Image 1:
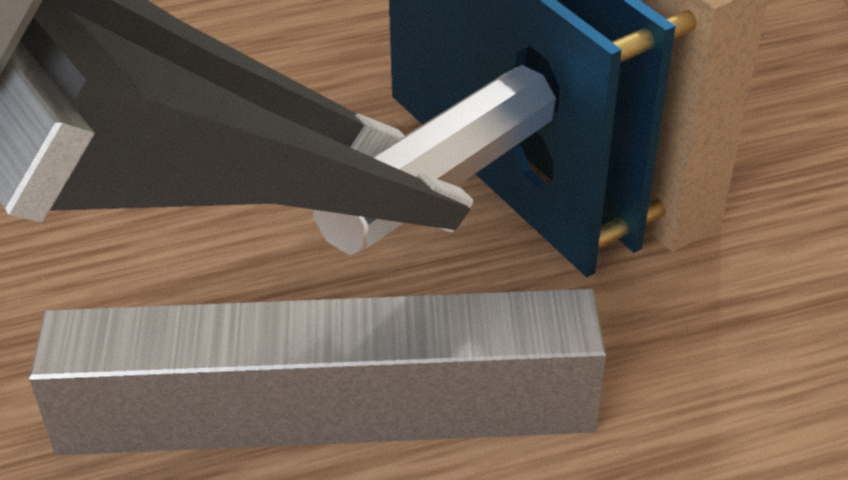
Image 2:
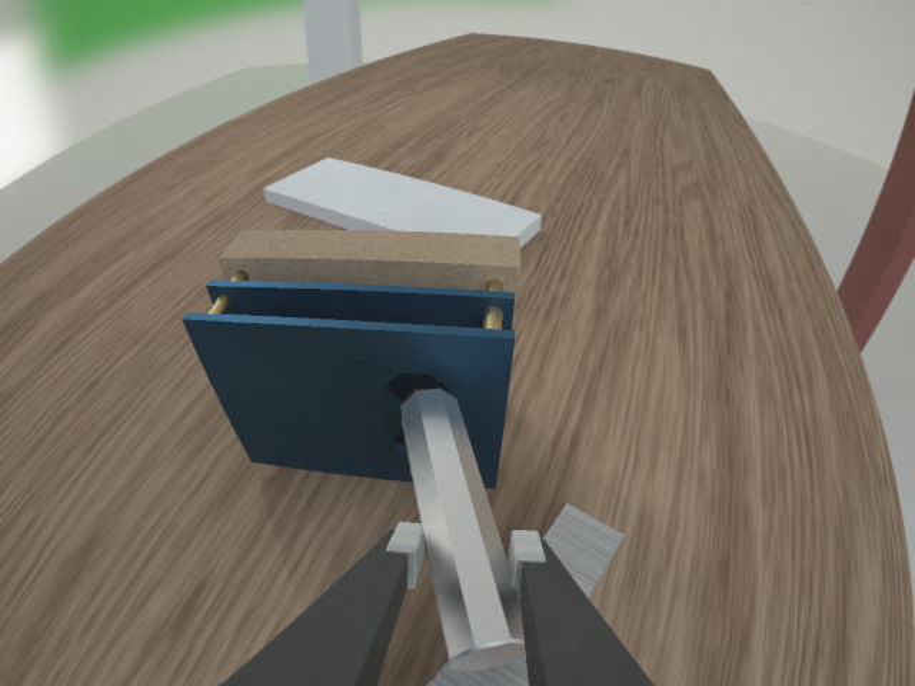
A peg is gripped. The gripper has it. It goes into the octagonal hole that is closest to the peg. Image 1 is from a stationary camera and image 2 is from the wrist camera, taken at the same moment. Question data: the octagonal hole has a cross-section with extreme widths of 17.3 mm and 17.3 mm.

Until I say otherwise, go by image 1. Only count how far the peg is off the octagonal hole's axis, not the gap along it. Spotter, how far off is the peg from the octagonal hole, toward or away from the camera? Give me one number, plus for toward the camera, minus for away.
+3 mm
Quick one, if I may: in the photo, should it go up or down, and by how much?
Up, 2 mm
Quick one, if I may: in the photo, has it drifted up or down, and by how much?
Down, 2 mm
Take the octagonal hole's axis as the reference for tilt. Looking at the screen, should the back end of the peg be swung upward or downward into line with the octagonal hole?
upward
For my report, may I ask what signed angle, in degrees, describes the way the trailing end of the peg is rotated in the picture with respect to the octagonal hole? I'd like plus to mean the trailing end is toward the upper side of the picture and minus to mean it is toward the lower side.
-7°
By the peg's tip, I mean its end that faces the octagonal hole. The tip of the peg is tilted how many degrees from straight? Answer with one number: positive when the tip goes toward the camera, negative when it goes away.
-17°
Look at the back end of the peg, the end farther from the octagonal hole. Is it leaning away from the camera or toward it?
Toward it
